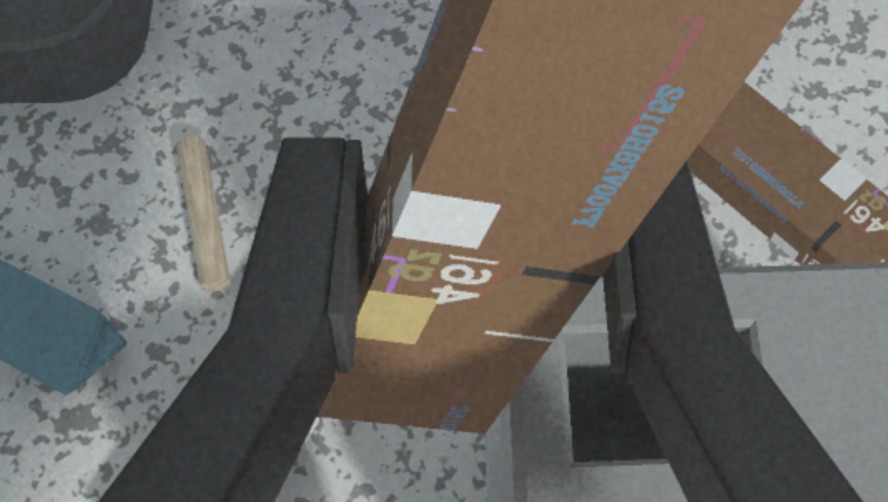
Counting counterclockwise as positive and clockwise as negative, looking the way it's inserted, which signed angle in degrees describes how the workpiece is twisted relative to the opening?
-2°

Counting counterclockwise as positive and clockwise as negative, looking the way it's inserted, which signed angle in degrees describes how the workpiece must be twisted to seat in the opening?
2°

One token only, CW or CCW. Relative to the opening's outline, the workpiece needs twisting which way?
CCW

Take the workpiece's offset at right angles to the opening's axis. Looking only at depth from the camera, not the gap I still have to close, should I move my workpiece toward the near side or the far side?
Toward the far side.

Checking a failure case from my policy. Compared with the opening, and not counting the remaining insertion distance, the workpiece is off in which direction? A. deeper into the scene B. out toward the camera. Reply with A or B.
B

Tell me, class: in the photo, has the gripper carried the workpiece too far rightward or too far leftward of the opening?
It has carried it too far leftward.

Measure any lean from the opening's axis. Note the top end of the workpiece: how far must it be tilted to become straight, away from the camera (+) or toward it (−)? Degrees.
-12°

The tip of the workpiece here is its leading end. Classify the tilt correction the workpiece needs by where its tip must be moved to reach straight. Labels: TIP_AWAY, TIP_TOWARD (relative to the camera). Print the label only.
TIP_AWAY

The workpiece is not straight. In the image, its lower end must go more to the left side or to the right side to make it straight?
right

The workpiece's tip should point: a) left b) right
b
